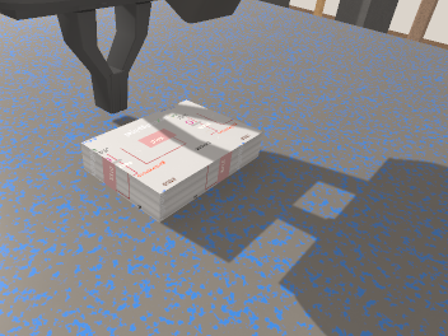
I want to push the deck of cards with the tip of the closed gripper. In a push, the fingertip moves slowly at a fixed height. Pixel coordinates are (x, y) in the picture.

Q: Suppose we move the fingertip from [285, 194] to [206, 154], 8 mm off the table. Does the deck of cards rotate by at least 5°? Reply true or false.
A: true
